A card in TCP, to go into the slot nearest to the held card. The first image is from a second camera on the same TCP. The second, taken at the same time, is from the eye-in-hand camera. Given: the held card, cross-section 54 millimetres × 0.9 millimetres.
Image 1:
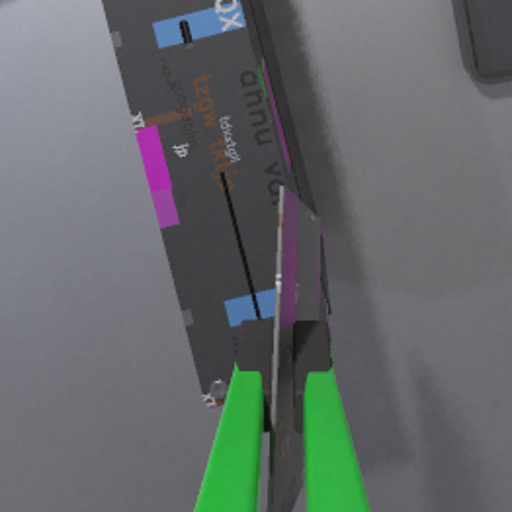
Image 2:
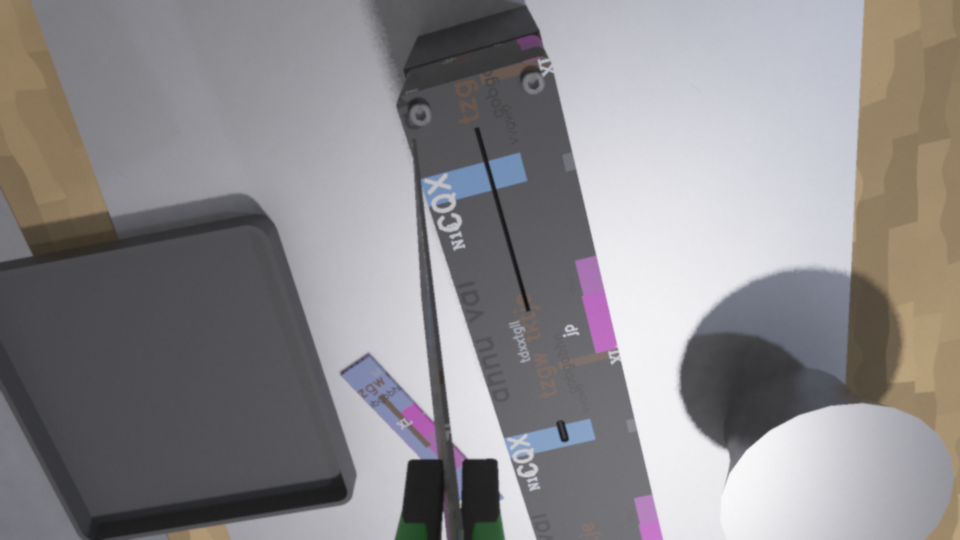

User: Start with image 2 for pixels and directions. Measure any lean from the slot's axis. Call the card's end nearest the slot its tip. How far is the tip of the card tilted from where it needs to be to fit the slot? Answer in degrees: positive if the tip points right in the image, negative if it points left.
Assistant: -8°
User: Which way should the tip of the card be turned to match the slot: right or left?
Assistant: Right
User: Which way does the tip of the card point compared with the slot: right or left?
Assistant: Left
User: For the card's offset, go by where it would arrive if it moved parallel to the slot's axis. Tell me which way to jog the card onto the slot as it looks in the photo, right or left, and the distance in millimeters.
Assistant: Right, 21.4 millimeters
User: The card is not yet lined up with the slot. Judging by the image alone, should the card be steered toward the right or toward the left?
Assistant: Toward the right
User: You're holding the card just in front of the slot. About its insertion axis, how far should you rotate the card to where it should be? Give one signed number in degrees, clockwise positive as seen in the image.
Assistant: -15°
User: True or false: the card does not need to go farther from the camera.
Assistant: False
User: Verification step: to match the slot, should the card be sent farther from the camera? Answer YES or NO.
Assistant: YES
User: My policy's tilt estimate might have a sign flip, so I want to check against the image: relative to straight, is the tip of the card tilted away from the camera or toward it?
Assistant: The tip is tilted toward the camera.
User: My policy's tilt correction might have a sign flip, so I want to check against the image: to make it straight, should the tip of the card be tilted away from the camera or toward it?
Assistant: The tip should be tilted away from the camera.
